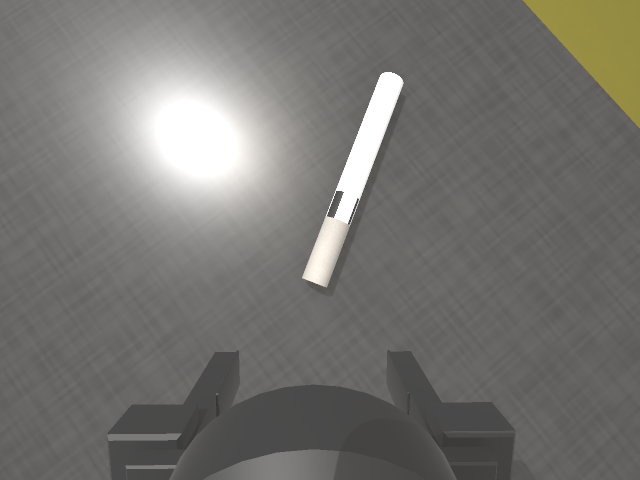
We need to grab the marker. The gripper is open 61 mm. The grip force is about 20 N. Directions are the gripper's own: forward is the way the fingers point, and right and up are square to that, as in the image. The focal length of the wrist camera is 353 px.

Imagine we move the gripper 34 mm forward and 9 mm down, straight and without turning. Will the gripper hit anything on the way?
No.
